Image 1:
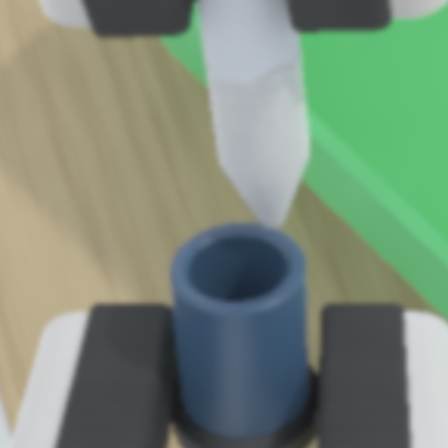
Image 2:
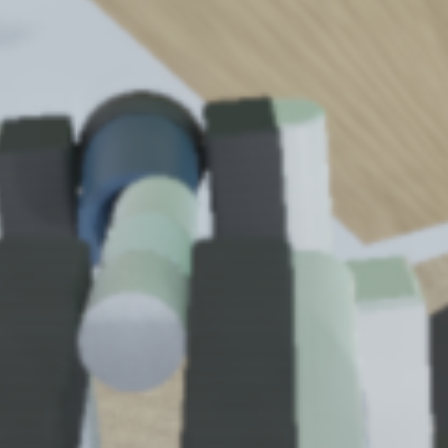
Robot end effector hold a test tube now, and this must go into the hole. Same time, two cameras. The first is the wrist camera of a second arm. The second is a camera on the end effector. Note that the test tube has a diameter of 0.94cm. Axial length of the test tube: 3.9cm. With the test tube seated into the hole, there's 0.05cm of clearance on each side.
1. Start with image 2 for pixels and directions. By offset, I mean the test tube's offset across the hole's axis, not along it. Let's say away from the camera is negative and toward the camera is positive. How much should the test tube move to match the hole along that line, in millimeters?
-5.4 mm
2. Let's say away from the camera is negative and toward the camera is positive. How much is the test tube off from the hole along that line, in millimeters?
+5.4 mm
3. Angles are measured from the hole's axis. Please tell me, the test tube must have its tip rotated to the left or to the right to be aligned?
To the left.
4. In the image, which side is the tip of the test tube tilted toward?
Right
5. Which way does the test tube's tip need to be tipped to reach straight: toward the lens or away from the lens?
Toward the lens, by 5°.
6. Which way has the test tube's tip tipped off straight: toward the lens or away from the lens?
Away from the lens, by 5°.
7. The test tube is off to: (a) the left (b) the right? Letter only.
b
